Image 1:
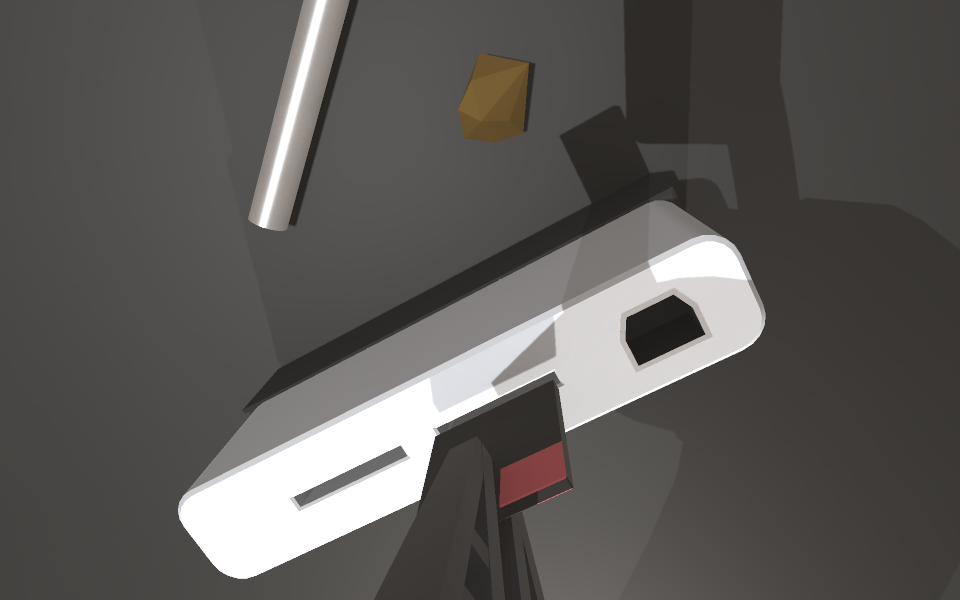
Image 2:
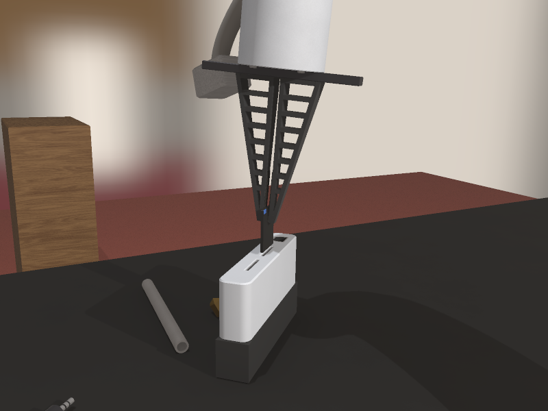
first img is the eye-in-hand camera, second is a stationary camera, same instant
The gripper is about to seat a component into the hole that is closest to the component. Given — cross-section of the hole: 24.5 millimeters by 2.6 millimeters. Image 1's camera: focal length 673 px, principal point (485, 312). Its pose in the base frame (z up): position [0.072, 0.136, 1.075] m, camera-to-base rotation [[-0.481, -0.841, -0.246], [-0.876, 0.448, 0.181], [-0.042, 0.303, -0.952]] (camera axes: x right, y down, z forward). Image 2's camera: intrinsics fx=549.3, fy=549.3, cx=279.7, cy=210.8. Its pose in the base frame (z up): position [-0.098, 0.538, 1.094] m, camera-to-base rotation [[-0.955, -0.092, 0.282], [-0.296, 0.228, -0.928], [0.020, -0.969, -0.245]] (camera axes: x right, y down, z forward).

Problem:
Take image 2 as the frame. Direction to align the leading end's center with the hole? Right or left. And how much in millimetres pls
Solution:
right, 0.1 mm

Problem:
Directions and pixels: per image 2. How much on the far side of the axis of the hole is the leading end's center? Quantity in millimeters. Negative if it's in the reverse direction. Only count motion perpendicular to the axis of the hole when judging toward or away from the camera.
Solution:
-0.2
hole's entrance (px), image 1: (497, 406)
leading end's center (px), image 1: (496, 412)
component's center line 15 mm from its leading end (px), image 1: (493, 454)
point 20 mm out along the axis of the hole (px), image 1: (494, 463)
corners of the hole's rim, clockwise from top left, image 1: (436, 429), (554, 372), (560, 383), (443, 440)
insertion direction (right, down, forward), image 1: [0.04, -0.30, 0.95]
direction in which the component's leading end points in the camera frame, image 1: [0.04, -0.30, 0.95]
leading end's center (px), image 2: (266, 248)
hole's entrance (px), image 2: (267, 250)
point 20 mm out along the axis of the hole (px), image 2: (267, 225)
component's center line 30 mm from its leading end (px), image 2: (267, 209)
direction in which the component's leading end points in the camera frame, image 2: [-0.02, 0.97, 0.24]
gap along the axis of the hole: 2.2 mm
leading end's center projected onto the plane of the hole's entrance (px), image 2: (266, 250)
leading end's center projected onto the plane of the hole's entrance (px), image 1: (496, 407)

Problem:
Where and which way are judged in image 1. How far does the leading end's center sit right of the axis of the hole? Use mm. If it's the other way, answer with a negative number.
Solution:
-0.2
